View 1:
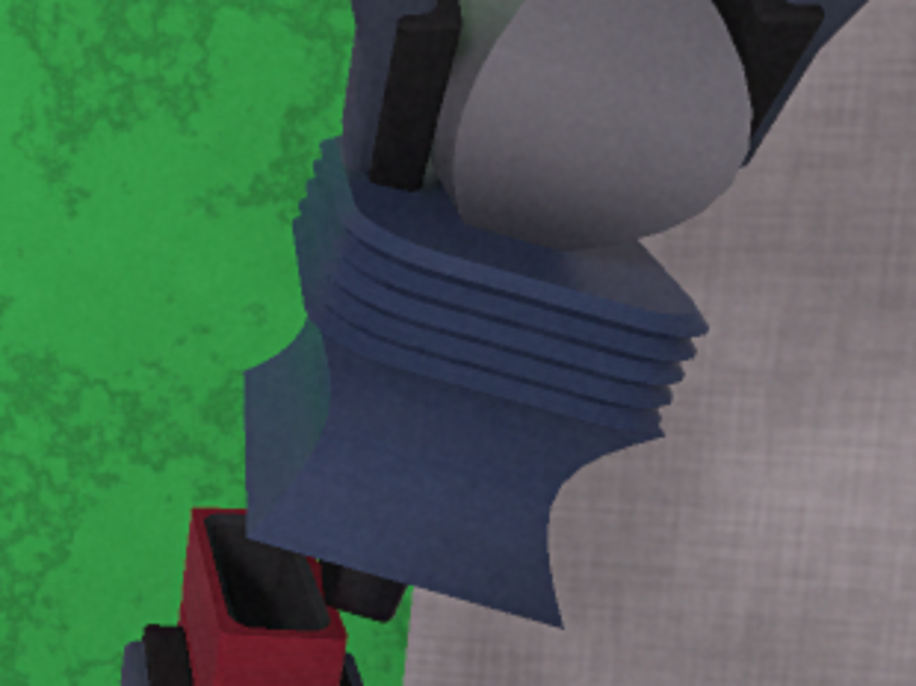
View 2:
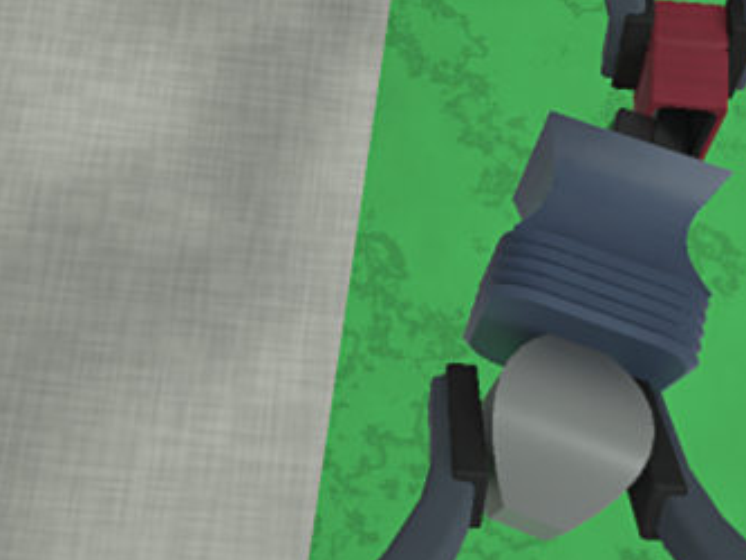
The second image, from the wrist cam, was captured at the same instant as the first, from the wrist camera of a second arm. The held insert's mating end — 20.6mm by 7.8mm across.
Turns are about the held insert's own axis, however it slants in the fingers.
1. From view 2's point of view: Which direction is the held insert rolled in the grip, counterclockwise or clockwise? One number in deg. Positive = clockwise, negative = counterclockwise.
1
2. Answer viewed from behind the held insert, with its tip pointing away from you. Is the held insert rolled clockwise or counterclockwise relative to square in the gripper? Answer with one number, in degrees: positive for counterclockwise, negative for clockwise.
-1
